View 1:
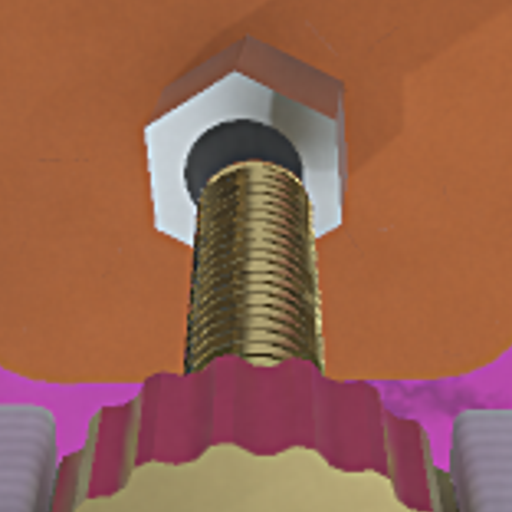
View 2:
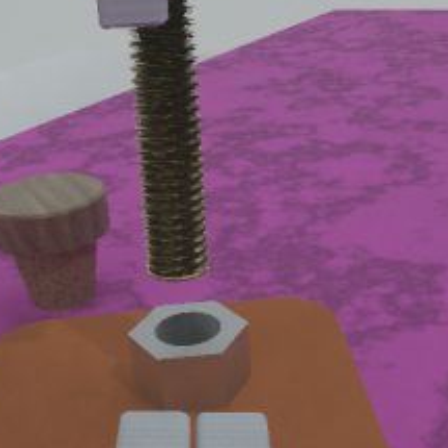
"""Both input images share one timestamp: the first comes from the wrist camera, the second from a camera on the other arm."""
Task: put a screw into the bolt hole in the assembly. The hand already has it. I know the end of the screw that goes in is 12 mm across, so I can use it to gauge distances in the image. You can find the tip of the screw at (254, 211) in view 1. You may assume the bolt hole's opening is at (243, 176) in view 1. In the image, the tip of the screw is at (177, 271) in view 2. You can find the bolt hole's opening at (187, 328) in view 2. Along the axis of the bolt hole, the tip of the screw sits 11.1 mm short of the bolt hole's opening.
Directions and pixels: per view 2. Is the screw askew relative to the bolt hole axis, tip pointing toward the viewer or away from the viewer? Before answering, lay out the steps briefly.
Tip at (177, 271)
30 mm back along its center line: (166, 106)
If it were straight, that would be at (160, 110)
The difference has a component of 4.4 px away from the viewer
At about 1.49 px/mm, that's 4.4 / 1.49 = 3.0 mm
Its rear end leans asin(3.0 / 30) = 6° that way, so its tip points toward the viewer
Final answer: toward

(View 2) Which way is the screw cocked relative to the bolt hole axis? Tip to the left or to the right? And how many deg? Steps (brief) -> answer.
Tip at (177, 271)
30 mm back along its center line: (166, 106)
If it were straight, that would be at (160, 110)
The difference has a component of 7.2 px to the right
At about 5.87 px/mm, that's 7.2 / 5.87 = 1.2 mm
Its rear end leans asin(1.2 / 30) = 2° that way, so its tip points to the left
Final answer: 2 degrees left

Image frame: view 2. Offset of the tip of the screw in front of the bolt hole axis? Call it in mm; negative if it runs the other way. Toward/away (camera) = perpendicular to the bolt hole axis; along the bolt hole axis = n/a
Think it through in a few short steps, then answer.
View 2: tip at (177, 271), bolt hole at (187, 328)
View 1: tip at (254, 211), bolt hole at (243, 176)
Let g be the gap along the axis, d the offset away from view 2's camera, and s the offset to the right in view 2
s ≈ -0.7 mm
In view 2 it looks 10.8 mm out along the axis: 0.87 g + 0.5 d = 10.8
In view 1 it looks 2.0 mm across the axis (right is positive): 0.94 d + 0.35 s = 2.0
Solving: g = 11.0 mm, d = 2.4 mm
Final answer: -2.4
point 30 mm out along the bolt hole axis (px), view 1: (206, 308)
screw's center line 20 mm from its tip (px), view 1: (253, 312)
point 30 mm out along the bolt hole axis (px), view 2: (171, 178)
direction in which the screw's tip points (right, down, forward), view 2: [0.06, 0.90, 0.44]
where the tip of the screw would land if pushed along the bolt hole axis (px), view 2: (183, 322)
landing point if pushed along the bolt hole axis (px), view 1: (265, 169)

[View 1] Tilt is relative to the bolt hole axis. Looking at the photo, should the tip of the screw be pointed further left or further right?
It should be pointed further right.

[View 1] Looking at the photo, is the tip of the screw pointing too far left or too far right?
It's pointing too far left.
